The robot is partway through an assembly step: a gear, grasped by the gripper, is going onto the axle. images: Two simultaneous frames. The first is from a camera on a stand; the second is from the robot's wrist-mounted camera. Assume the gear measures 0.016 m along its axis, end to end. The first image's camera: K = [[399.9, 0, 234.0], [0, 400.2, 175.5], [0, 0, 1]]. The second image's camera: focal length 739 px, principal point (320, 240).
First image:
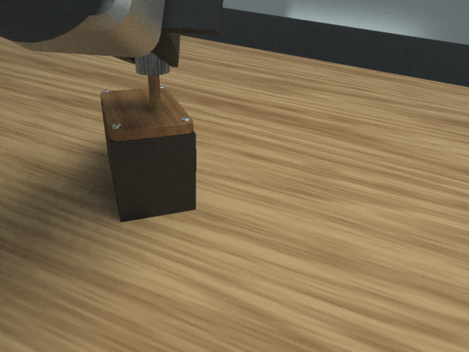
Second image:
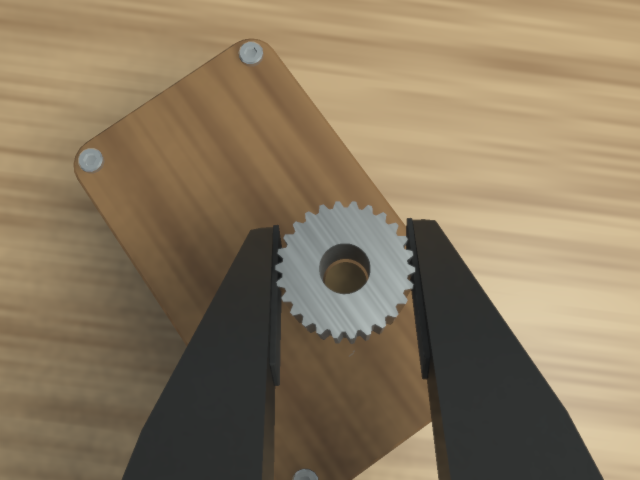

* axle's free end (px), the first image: (153, 74)
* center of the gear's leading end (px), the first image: (153, 71)
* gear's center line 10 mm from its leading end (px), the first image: (152, 57)
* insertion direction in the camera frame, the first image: [-0.02, 0.89, 0.45]
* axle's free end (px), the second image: (345, 282)
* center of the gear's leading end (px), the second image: (345, 281)
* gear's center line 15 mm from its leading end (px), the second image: (344, 269)
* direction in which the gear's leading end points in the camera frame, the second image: [0.04, 0.19, 0.98]
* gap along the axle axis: 2.2 mm
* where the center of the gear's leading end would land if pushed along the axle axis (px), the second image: (345, 283)
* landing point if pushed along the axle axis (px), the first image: (153, 74)

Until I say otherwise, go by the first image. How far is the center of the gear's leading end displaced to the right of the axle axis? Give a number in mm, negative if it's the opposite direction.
0.0

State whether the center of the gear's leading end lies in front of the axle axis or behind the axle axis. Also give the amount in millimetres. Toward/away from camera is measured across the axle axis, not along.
in front, 0.1 mm

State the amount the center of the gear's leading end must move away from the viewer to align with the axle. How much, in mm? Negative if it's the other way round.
0.1

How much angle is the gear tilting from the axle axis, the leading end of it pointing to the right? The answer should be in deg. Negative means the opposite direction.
0
